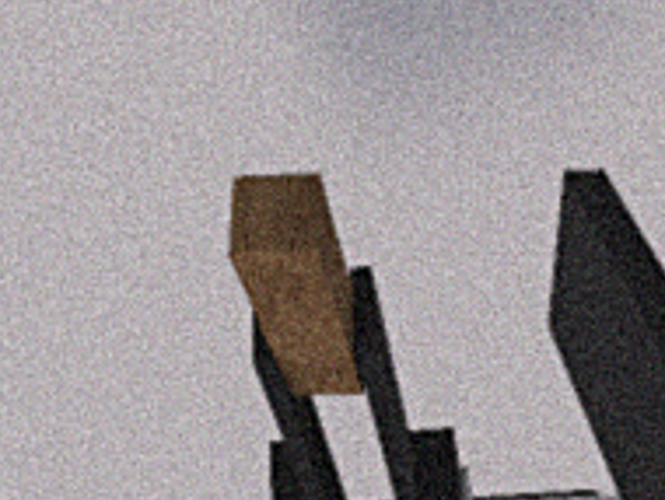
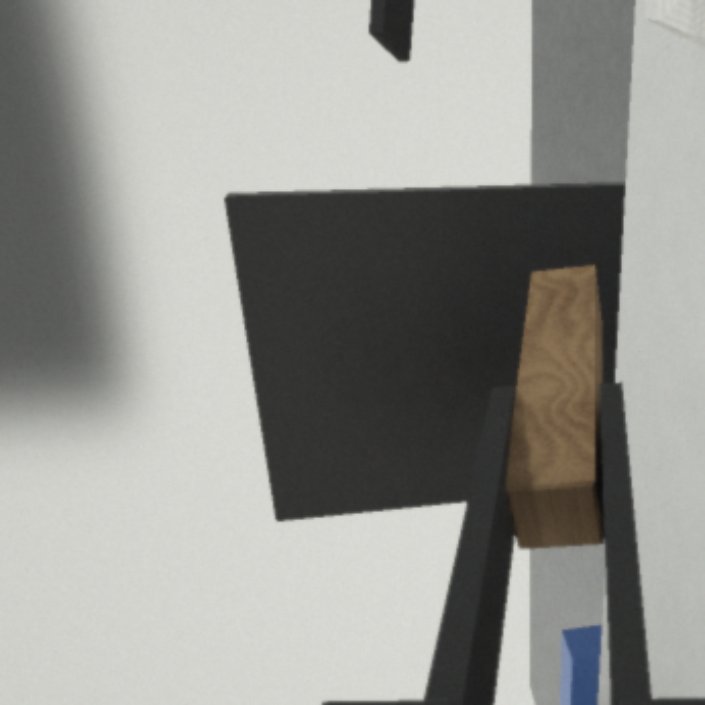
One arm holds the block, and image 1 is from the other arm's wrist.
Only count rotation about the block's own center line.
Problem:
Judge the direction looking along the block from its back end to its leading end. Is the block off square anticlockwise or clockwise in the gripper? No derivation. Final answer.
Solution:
anticlockwise
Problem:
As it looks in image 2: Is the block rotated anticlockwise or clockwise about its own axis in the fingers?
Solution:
anticlockwise
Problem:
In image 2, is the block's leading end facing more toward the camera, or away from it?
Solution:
away
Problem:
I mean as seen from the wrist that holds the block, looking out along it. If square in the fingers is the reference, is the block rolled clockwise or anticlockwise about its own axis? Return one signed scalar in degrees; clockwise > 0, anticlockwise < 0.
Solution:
-5
